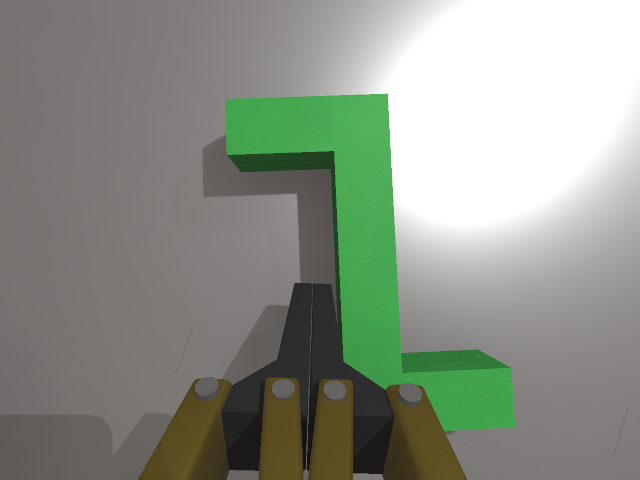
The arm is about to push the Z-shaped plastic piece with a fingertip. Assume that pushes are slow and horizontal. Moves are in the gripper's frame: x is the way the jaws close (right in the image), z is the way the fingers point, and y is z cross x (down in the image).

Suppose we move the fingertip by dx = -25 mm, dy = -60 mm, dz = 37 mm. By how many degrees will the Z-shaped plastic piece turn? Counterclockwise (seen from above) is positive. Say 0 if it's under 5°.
-9

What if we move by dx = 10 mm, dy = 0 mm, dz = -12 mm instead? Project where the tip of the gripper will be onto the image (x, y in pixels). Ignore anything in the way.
[344, 336]

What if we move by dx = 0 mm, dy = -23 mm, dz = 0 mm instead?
[314, 243]
